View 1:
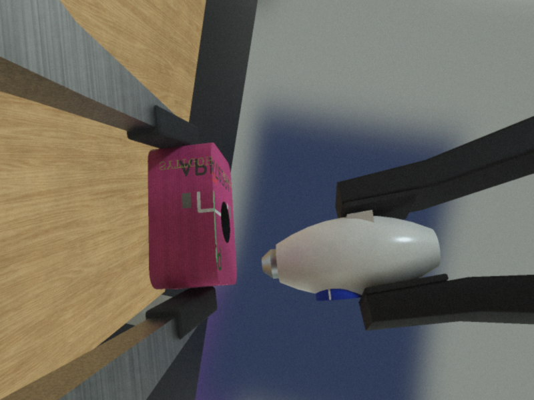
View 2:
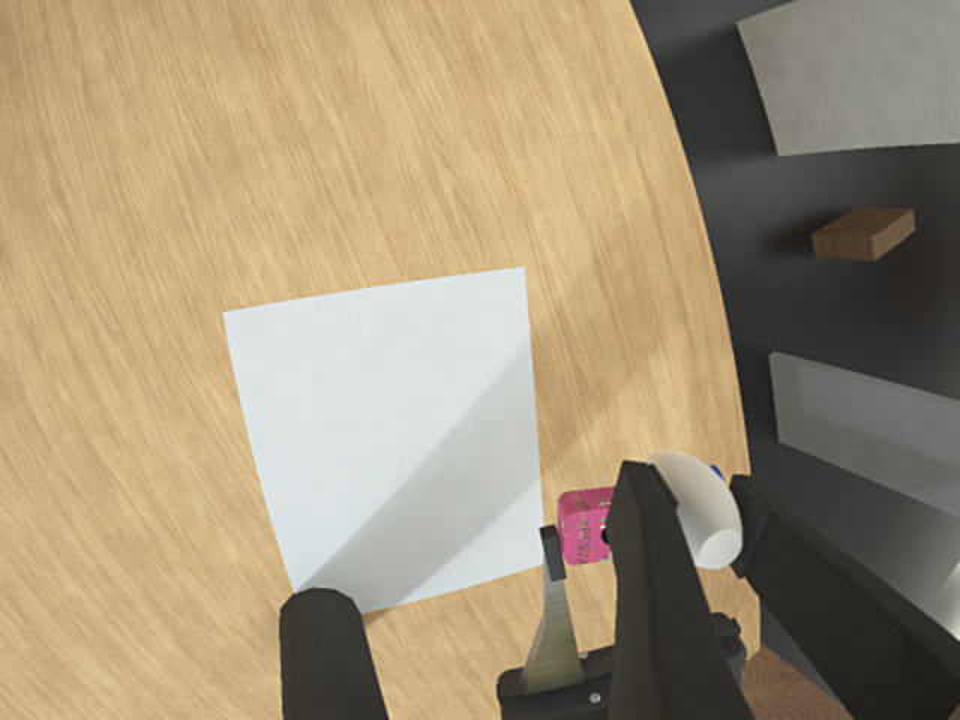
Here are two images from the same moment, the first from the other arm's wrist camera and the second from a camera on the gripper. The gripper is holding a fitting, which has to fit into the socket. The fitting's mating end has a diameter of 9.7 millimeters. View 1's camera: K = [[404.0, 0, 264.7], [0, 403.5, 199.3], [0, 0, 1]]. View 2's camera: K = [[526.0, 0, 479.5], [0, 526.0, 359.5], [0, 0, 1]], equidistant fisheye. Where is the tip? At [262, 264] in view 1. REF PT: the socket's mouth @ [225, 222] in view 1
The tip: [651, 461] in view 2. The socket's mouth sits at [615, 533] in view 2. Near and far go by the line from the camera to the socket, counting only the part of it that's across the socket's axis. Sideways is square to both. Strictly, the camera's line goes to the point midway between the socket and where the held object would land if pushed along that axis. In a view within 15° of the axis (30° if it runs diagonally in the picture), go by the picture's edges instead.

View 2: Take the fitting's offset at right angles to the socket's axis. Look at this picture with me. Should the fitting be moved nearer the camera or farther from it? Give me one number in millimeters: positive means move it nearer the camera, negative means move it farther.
-21.0 mm
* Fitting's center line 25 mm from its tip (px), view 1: [338, 257]
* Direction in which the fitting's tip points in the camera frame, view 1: [-0.99, 0.11, 0.09]
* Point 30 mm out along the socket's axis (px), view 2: [640, 581]
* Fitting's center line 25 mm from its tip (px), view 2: [678, 495]
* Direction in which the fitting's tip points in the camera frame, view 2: [-0.04, -0.24, 0.97]
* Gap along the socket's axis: 5.2 mm
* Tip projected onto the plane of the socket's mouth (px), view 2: [646, 455]
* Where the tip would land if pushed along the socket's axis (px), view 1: [247, 266]
